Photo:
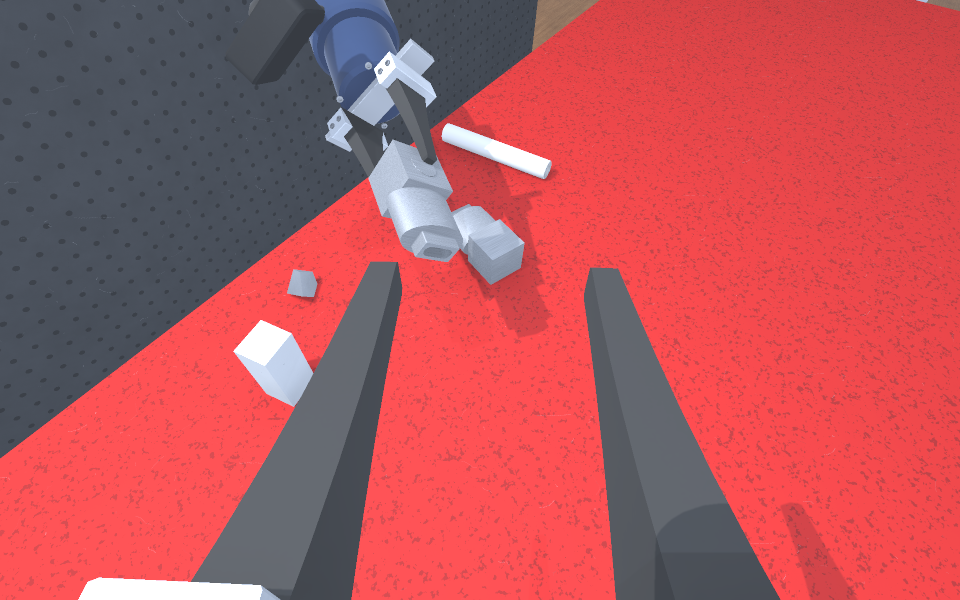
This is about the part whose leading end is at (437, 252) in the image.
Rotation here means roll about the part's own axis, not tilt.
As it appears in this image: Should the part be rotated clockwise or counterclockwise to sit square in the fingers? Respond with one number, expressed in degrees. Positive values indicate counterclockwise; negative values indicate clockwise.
-11
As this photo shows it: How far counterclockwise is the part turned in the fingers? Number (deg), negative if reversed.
11
